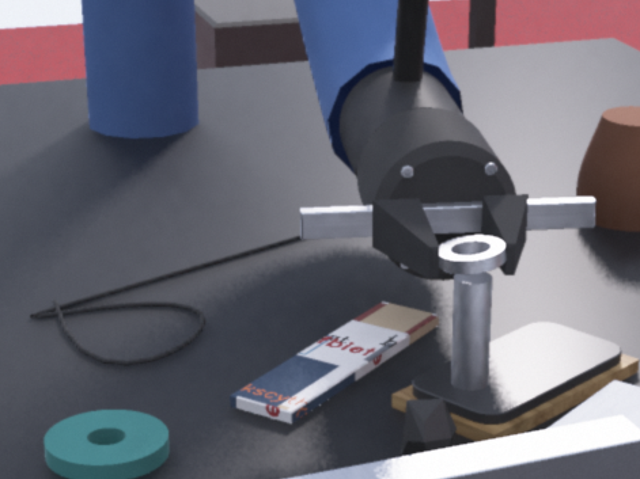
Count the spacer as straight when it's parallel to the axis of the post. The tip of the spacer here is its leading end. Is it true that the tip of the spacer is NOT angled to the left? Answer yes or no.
yes

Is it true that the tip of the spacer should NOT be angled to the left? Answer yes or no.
no

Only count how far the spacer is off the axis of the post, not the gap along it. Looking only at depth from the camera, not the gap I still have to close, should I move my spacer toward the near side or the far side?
Toward the near side.

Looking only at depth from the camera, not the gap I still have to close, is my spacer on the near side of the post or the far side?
It's on the far side.

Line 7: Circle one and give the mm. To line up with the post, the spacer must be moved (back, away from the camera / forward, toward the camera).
Forward, toward the camera, 4.1 mm
